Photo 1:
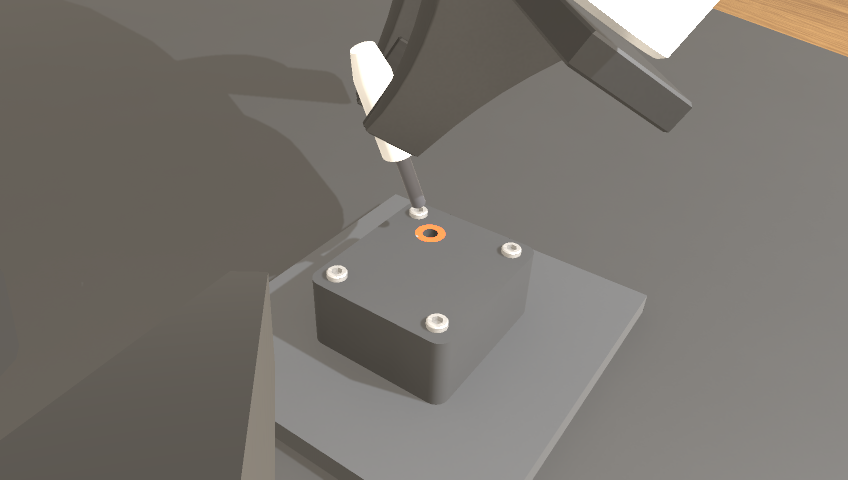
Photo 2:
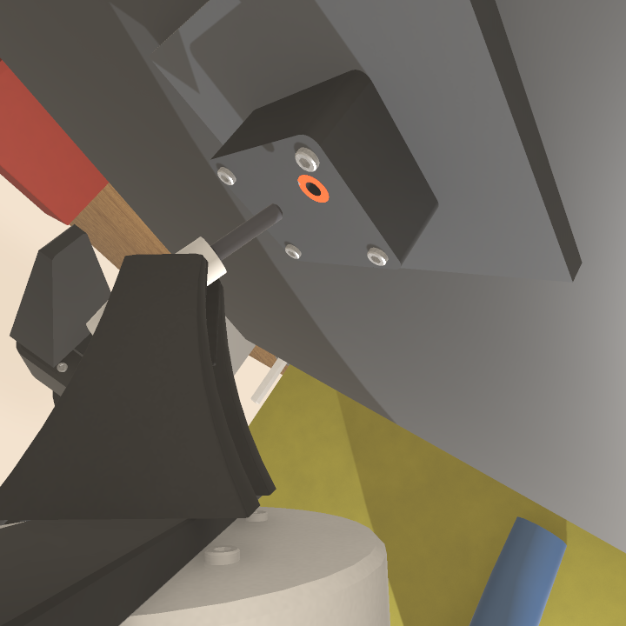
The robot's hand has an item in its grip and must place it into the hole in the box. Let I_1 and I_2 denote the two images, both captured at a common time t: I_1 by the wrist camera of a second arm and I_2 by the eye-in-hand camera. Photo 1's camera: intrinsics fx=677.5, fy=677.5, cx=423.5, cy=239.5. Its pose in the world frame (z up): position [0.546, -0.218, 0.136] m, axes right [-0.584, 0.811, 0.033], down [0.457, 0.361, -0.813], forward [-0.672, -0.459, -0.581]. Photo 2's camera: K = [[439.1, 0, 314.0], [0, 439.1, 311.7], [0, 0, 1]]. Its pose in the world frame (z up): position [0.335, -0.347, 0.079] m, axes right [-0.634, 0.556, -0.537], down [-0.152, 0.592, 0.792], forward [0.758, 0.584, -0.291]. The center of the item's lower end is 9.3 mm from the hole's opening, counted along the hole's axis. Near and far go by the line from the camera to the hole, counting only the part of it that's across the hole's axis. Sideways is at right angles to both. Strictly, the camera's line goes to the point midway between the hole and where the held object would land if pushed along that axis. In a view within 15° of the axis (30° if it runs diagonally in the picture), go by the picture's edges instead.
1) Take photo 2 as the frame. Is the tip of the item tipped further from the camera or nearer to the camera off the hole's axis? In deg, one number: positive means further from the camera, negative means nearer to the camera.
-7

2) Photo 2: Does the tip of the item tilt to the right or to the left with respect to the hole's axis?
right
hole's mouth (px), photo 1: (430, 233)
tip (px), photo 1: (419, 205)
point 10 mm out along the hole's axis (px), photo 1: (431, 203)
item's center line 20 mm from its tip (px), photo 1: (397, 144)
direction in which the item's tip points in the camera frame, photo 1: [0.27, 0.74, 0.62]
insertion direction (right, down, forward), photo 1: [-0.03, 0.81, 0.58]
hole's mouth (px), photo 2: (313, 189)
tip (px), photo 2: (279, 209)
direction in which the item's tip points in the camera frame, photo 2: [0.77, -0.60, 0.22]
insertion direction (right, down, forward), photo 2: [0.54, -0.79, 0.29]
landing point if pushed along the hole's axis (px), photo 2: (301, 180)
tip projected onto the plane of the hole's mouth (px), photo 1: (418, 233)
